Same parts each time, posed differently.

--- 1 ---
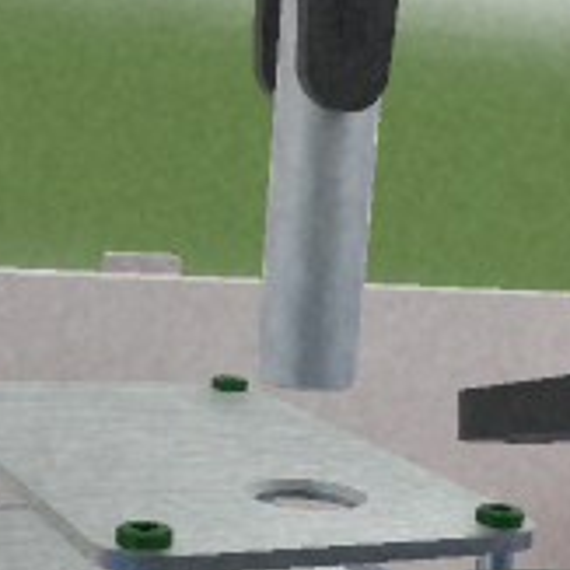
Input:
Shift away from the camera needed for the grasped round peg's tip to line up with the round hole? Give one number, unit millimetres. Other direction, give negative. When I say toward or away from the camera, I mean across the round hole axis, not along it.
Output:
4.1

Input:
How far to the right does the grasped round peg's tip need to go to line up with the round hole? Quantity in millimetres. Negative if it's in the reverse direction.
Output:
1.3

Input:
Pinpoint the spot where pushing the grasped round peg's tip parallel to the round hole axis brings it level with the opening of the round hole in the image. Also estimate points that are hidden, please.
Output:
(295, 500)

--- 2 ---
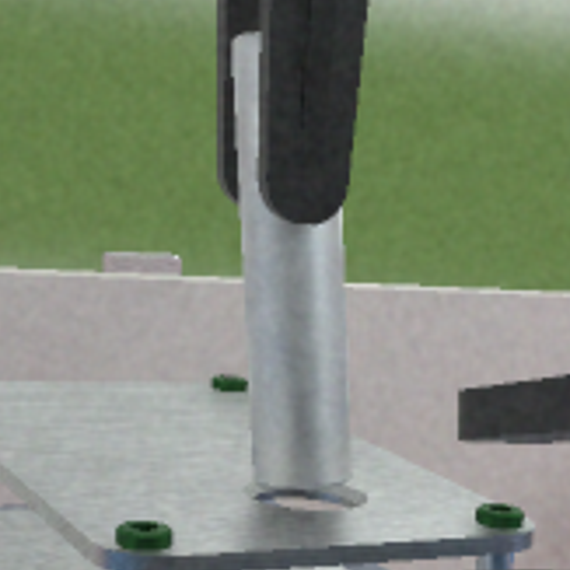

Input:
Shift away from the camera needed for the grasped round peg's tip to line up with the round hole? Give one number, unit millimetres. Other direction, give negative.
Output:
3.6

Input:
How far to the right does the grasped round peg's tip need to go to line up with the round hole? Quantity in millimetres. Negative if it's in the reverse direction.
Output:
0.5

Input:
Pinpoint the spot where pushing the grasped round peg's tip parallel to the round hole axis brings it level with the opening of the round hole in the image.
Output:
(301, 500)
